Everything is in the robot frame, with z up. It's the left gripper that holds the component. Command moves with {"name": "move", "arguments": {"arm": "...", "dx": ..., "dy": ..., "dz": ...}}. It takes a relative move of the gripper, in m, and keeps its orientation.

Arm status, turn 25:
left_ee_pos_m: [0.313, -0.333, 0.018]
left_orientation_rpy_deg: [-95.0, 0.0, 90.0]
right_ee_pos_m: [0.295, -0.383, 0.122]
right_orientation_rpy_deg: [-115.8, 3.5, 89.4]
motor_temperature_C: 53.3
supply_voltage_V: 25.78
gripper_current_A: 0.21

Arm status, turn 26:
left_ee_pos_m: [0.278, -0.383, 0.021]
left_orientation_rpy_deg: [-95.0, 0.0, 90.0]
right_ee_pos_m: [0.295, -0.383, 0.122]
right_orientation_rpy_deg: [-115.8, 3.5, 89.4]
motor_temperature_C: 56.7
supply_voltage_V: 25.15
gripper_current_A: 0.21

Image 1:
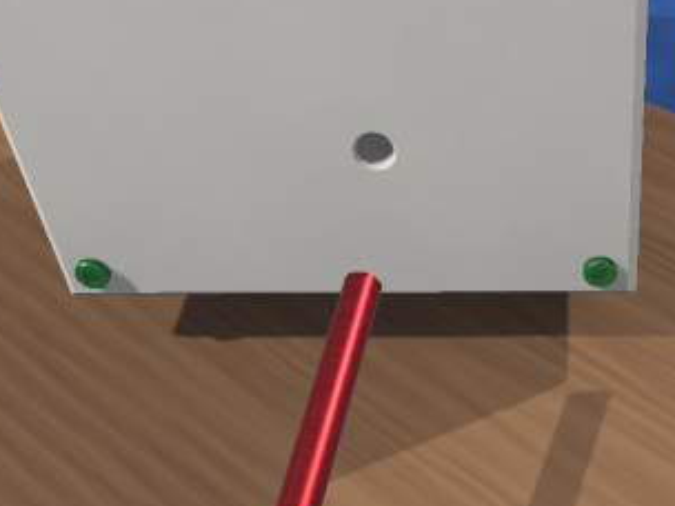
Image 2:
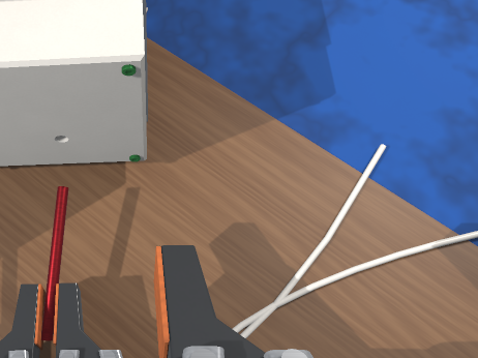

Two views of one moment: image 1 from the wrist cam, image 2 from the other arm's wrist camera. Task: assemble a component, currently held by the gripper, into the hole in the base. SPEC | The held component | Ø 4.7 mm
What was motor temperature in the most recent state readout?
56.7 C
